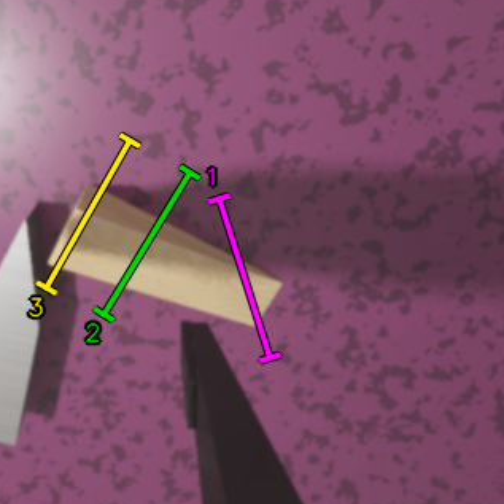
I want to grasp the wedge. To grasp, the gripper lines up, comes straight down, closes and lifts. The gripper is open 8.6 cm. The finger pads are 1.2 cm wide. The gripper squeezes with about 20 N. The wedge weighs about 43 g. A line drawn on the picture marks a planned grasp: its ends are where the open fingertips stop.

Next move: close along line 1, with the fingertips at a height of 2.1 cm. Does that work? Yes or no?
No
